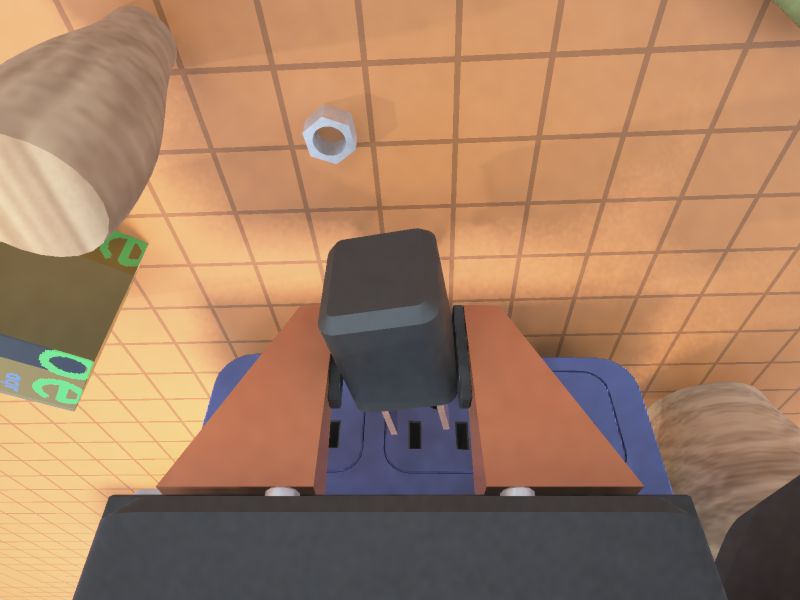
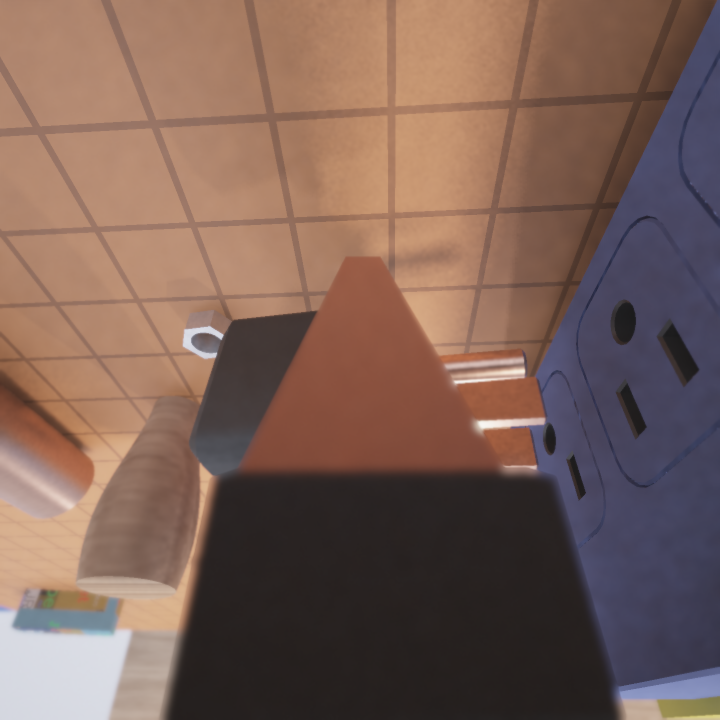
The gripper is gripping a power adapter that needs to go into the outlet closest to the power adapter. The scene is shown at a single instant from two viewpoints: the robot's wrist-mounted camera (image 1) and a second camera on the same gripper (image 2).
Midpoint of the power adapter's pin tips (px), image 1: (419, 403)
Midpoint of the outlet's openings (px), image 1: (437, 417)
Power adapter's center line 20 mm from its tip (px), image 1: (404, 355)
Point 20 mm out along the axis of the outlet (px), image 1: (442, 378)
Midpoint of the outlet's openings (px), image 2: (637, 352)
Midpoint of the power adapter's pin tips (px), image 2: (532, 395)
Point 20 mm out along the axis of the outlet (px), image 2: (494, 353)
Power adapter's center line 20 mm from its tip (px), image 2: (394, 404)
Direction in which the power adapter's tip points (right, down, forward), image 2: [0.98, -0.09, -0.19]
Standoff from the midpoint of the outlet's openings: 14.0 mm
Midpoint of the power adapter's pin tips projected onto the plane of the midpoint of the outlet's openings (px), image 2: (629, 395)
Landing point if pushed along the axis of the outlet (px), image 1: (418, 429)
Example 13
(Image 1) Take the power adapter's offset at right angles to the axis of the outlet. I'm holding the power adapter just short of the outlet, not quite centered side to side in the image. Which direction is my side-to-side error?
Leftward.
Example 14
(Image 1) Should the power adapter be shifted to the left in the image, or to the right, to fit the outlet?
It should be shifted to the right.
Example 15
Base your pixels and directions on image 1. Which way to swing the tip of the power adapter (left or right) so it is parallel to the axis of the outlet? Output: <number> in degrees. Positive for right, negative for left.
-12
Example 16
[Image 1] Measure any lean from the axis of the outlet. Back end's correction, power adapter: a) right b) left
a
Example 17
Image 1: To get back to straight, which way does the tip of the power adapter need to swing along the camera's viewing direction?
Away from the camera
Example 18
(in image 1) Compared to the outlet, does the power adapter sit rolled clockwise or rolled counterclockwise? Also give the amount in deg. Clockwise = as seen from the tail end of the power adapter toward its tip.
1 deg counterclockwise
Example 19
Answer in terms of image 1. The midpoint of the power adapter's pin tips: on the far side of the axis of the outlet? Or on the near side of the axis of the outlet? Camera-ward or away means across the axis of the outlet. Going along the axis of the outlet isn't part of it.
Near side
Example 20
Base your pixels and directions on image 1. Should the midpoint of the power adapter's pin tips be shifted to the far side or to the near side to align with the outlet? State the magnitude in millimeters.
4.0 mm to the far side
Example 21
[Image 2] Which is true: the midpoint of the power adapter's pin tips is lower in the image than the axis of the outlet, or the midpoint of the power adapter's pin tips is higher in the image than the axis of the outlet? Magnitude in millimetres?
6.0 mm lower
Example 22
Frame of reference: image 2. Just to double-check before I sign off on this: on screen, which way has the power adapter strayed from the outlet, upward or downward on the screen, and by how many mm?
Downward, 6.0 mm
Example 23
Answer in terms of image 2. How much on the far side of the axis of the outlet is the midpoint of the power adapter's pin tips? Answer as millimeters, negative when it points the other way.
+2.2
